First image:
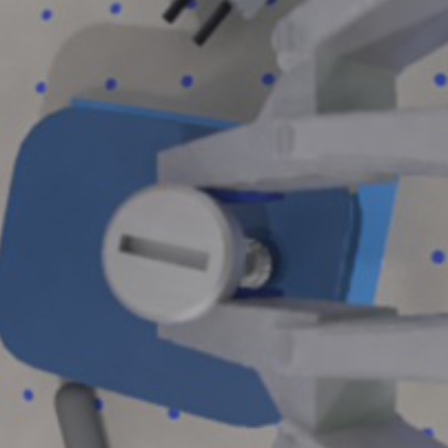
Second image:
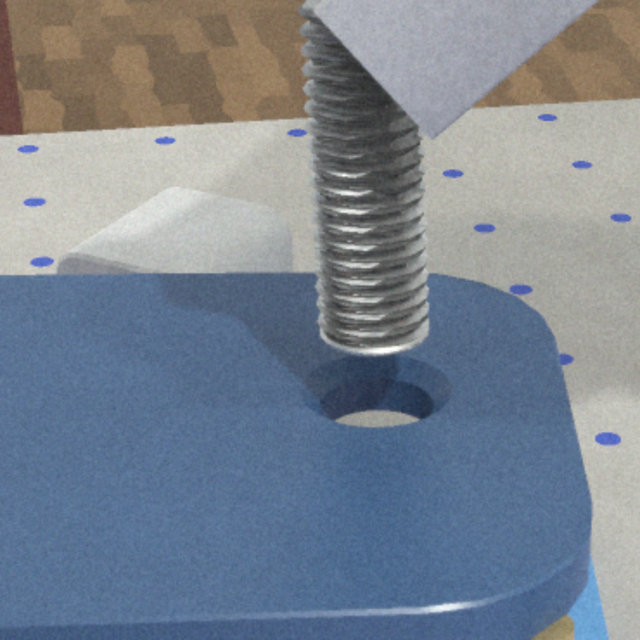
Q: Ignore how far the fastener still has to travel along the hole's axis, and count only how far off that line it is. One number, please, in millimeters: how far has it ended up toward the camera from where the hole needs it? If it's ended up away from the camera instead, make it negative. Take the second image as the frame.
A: +1.0 mm
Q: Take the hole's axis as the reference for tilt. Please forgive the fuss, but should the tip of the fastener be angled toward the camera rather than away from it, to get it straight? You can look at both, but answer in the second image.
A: No
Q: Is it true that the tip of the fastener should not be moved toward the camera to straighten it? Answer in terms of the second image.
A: Yes
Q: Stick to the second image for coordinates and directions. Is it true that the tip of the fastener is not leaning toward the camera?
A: No
